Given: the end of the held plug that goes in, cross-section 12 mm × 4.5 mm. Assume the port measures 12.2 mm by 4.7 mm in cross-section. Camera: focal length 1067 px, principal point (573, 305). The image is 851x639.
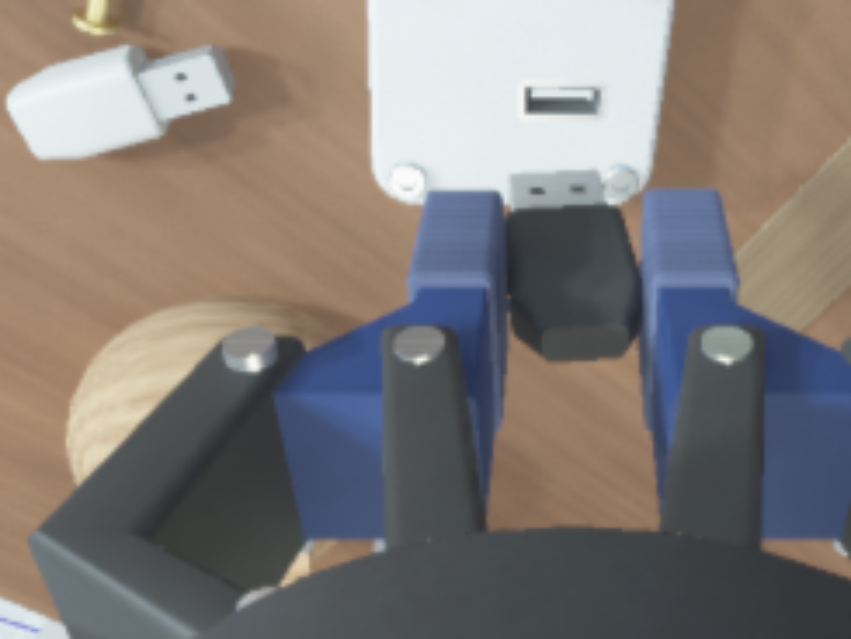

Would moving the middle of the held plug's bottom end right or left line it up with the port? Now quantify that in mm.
right, 4.6 mm
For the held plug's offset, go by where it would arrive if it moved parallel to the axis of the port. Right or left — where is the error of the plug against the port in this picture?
Left
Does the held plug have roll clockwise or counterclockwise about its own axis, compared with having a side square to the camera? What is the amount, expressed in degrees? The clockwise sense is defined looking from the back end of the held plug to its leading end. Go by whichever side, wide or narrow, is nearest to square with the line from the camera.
clockwise, 9 degrees
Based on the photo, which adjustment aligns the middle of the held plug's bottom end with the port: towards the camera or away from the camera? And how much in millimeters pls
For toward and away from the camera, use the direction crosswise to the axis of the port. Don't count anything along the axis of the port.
away, 2.5 mm
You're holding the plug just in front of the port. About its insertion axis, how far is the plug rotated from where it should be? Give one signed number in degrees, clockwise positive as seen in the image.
-5°
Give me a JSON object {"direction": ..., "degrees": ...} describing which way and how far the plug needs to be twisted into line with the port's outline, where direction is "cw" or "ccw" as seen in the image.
{"direction": "cw", "degrees": 5}
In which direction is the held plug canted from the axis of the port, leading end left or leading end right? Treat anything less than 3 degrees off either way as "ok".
ok
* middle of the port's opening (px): (562, 100)
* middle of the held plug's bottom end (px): (553, 185)
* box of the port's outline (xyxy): [523, 85, 601, 115]
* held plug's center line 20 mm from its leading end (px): (569, 263)
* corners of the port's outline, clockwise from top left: (525, 85), (601, 87), (599, 115), (523, 113)
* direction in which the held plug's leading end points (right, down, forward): [-0.11, -0.56, 0.82]
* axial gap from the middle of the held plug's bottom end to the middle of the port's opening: 30.8 mm
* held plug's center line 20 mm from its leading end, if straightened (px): (573, 264)
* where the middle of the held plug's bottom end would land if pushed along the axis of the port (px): (530, 94)
